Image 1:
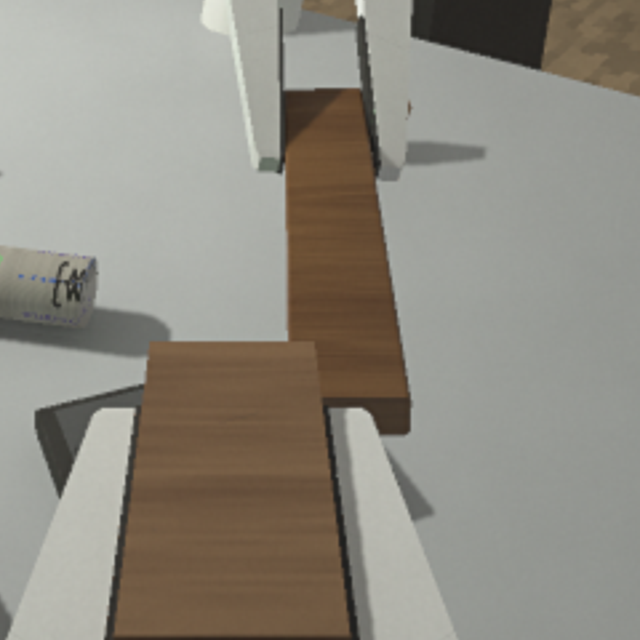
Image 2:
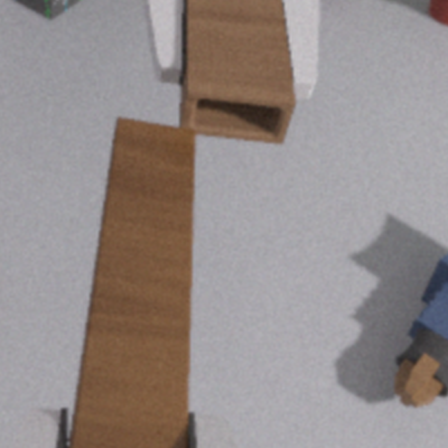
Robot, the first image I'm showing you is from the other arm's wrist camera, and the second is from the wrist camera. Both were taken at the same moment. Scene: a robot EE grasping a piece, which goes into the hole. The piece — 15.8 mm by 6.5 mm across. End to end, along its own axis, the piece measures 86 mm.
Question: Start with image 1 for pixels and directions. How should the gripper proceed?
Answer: Swing the piece's tail end 3° left and 5° away from the camera, pivoting on its tip. Turn it 2° counterclockwise, as seen from its tail end. Move the piece 14.7 mm left and 7.7 mm towards the camera. Then slide it straight in.

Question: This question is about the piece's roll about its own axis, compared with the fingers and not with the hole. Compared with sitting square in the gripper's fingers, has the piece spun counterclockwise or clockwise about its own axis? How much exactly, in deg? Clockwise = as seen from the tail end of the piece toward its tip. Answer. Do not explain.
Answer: 8° clockwise
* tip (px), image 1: [349, 416]
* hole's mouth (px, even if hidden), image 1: [232, 379]
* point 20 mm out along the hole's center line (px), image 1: [232, 289]
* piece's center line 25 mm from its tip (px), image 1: [339, 292]
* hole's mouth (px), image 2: [236, 118]
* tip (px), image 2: [154, 135]
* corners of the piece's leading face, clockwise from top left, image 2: [116, 116], [196, 130], [190, 154], [112, 141]
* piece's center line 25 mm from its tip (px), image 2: [145, 228]
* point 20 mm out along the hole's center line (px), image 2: [241, 198]
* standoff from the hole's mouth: 0.7 mm
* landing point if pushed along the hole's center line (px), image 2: [154, 132]
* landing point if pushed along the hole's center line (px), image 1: [350, 420]

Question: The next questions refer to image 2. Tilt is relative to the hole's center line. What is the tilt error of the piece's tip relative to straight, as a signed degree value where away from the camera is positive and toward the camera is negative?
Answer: +5°
